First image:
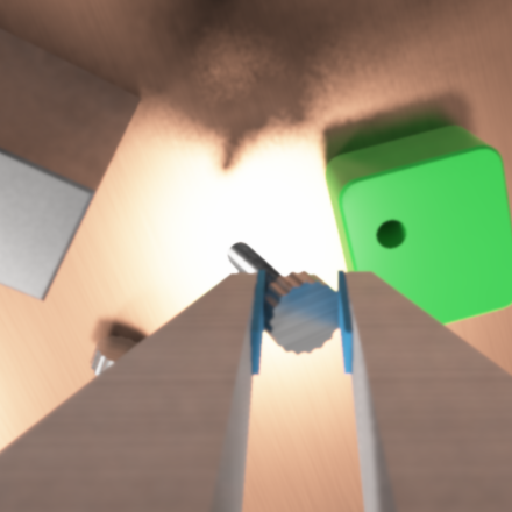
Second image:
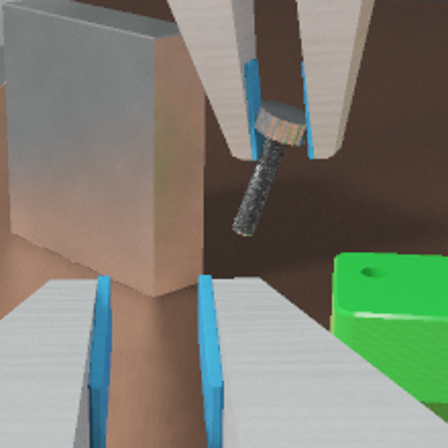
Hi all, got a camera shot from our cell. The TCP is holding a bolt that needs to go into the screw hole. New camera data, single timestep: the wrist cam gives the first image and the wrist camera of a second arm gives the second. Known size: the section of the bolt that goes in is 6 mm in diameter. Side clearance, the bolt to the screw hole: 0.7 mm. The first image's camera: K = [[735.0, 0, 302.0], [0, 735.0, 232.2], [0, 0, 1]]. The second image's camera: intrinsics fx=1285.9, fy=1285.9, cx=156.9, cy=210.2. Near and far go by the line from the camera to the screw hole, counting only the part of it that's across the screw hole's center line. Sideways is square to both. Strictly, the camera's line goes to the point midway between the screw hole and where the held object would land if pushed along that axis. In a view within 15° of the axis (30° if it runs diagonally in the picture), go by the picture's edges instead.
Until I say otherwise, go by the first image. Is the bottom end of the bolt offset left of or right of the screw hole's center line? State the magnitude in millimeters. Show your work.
Tip at (238, 253), screw hole at (391, 234)
Gap along the axis ≈ 6.9 mm
Pushed straight in, it lands at (237, 241)
Its miss has a component of 146.2 px left
Scale that way ≈ 4.34 px/mm
Offset = 146.2 / 4.34 = 33.7 mm
Final answer: 33.7 mm left

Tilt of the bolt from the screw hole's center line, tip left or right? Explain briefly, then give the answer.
Tip at (238, 253)
30 mm back along its center line: (295, 307)
If it were straight, that would be at (245, 314)
The difference has a component of 48.4 px right
At about 5.47 px/mm, that's 48.4 / 5.47 = 8.8 mm
Its tail end leans asin(8.8 / 30) = 17° that way, so its tip points left
Final answer: left

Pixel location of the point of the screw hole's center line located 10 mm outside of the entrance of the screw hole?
(401, 249)

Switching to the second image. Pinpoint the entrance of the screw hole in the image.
(374, 272)

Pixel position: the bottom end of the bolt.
(242, 230)

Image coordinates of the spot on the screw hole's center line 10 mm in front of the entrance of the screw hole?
(376, 236)

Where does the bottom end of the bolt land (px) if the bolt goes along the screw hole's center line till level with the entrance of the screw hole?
(242, 255)

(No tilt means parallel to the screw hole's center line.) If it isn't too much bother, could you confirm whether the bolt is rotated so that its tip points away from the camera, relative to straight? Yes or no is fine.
Yes
